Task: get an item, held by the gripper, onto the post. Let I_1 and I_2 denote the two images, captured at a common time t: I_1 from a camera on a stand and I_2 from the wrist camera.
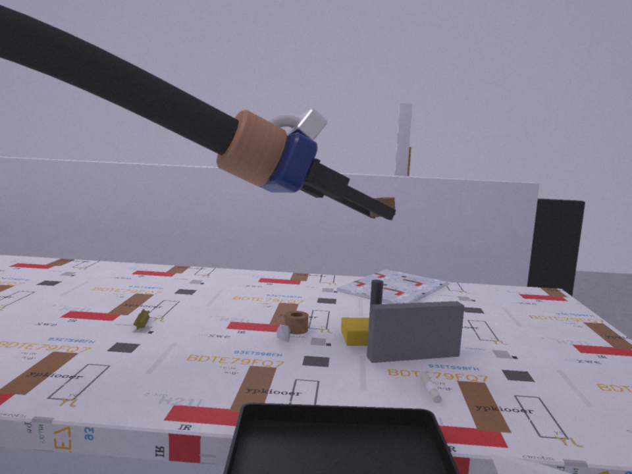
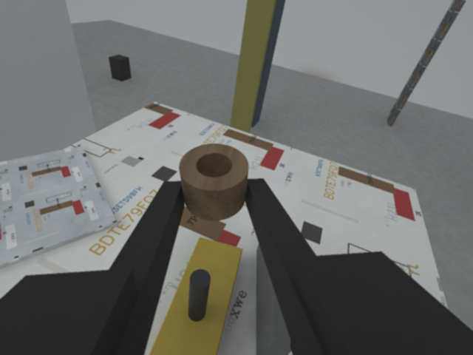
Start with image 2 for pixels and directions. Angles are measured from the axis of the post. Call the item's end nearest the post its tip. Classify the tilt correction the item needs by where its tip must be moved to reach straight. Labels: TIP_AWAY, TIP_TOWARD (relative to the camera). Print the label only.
TIP_TOWARD
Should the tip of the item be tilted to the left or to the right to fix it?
The tip should be tilted to the left.
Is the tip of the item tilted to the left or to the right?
The tip is tilted to the right.
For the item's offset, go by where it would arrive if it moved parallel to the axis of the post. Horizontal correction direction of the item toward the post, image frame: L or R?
L
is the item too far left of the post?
no
